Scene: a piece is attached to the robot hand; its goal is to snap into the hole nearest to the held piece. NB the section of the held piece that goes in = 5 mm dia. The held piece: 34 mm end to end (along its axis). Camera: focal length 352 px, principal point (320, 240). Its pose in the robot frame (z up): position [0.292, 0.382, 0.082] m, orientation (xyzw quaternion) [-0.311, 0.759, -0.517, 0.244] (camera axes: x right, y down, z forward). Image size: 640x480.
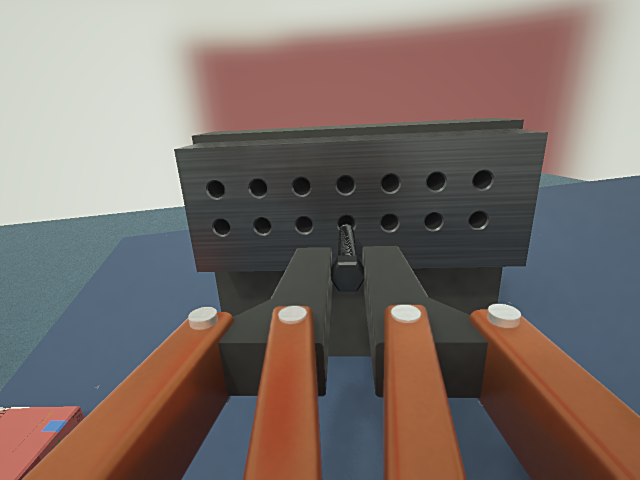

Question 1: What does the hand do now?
It's lined up and straight, so push it straight in.
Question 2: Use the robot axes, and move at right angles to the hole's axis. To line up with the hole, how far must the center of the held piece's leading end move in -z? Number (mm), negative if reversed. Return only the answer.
-0.2
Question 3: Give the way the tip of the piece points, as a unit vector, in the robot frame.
[0.68, -0.73, 0.00]
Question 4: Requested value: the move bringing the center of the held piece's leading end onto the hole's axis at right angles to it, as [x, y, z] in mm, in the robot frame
[-0.1, -0.1, 0.2]
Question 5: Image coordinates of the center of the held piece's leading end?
(346, 231)
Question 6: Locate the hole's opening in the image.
(346, 224)
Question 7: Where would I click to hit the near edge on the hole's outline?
(346, 216)
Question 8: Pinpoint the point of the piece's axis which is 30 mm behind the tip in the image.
(347, 270)
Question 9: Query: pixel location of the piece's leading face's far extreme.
(346, 238)
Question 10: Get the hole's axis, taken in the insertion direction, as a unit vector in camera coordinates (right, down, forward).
[0.06, -0.35, 0.93]
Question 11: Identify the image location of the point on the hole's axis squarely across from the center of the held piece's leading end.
(346, 230)
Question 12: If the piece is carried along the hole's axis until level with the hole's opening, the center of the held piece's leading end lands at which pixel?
(346, 224)
